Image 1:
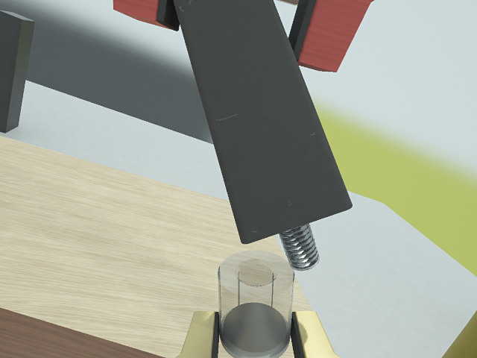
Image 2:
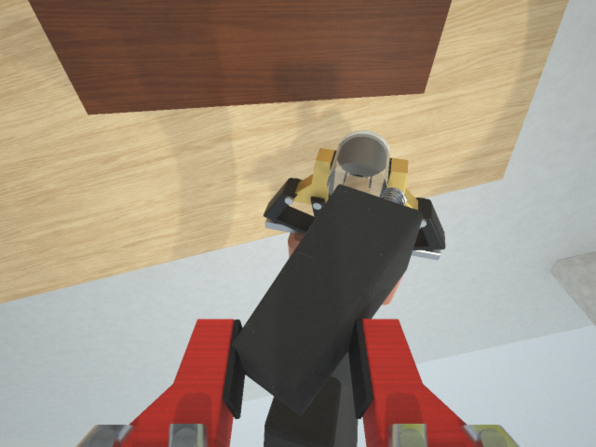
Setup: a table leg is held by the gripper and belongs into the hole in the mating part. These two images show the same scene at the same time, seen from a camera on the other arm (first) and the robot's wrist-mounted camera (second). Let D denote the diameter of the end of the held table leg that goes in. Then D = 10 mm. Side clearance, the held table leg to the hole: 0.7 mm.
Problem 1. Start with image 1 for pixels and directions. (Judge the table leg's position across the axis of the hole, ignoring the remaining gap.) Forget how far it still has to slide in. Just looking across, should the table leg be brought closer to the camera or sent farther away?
closer
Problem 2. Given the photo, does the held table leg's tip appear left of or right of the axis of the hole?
Right
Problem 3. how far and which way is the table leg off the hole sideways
15.0 mm right
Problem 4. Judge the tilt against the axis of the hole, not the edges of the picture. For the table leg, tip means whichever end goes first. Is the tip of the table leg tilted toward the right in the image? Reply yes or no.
yes
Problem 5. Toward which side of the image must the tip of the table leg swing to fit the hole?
Left
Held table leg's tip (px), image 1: (304,261)
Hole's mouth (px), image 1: (255,271)
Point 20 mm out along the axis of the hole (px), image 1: (257,214)
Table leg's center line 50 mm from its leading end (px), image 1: (254,107)
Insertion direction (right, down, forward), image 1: [0.00, 0.94, 0.34]
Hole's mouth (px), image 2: (356,187)
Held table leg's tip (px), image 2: (394,197)
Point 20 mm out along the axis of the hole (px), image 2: (349,221)
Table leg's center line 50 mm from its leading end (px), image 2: (331,288)
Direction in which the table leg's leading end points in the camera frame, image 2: [0.56, -0.59, 0.58]
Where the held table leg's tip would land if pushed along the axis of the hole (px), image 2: (394,192)
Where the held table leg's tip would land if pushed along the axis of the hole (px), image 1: (303,269)
